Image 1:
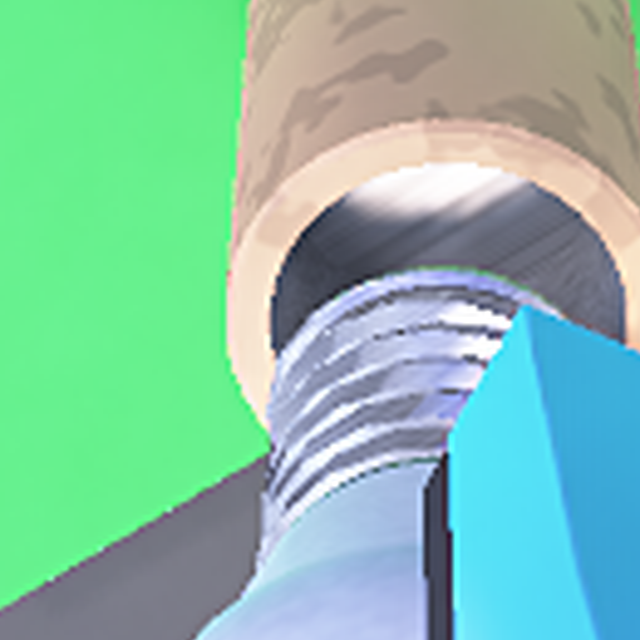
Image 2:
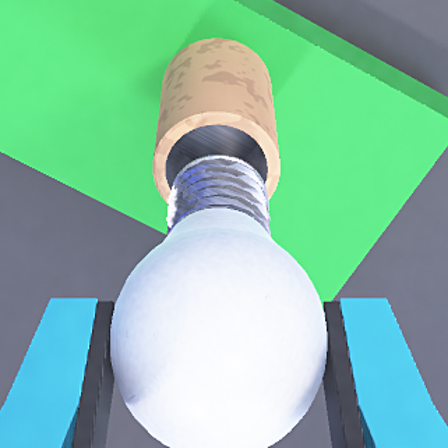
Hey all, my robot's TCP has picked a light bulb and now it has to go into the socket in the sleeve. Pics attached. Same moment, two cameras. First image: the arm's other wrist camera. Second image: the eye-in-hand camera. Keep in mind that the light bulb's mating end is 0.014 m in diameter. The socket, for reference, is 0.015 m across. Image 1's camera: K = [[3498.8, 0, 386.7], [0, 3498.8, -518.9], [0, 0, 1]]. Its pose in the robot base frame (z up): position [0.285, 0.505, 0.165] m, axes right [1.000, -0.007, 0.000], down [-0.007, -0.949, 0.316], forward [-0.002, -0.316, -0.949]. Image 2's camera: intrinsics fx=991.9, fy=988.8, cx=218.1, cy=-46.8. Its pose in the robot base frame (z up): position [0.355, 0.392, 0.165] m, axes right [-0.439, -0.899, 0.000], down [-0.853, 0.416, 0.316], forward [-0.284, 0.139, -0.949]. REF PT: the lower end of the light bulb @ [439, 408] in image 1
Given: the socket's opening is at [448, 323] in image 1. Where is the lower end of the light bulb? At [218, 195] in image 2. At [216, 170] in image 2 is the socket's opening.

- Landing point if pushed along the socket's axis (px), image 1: [437, 326]
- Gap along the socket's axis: 6.0 mm
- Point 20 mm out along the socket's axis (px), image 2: [216, 252]
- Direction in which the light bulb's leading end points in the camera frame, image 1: [0.00, -0.32, 0.95]
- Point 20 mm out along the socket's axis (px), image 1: [457, 623]
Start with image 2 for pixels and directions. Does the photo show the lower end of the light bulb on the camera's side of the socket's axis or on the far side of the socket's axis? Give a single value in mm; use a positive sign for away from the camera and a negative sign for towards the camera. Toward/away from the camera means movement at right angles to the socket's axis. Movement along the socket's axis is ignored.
0.4
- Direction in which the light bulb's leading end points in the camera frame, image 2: [0.00, -0.32, 0.95]
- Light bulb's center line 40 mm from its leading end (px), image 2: [218, 409]
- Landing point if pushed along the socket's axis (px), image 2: [218, 172]
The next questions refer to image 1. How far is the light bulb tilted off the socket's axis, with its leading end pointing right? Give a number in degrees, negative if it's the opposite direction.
0
